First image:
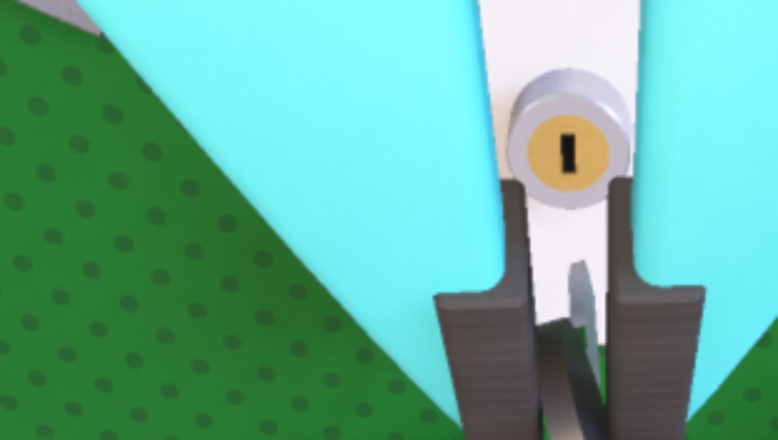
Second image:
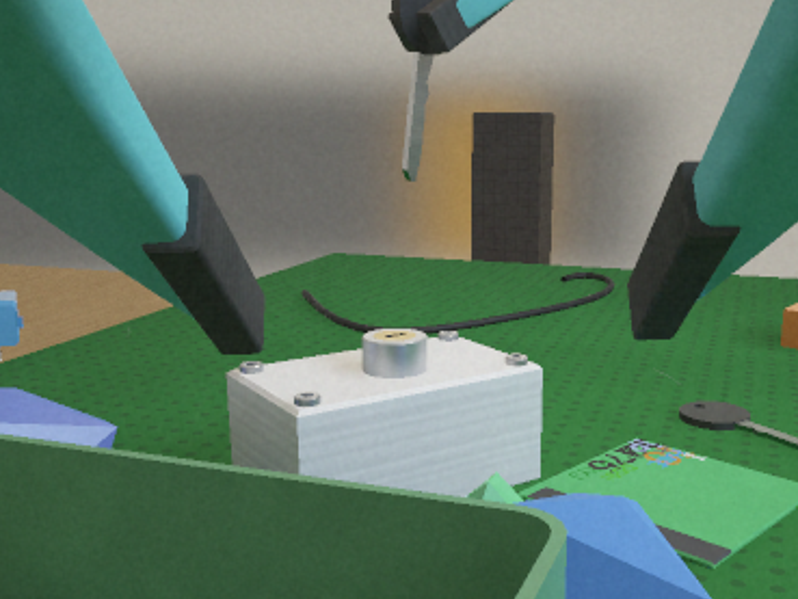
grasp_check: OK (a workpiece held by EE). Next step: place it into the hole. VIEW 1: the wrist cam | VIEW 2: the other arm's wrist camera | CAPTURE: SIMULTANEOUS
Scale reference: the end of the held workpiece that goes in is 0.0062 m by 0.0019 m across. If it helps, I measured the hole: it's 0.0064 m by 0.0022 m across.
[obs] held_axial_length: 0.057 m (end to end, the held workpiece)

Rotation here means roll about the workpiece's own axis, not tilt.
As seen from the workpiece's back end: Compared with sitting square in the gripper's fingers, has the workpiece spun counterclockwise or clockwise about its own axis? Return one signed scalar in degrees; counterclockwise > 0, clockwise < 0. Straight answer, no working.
+16

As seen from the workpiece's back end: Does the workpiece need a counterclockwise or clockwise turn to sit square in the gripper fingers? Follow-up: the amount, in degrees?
clockwise, 16°

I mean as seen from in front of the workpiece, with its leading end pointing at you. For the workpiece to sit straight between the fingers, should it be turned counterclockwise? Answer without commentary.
yes
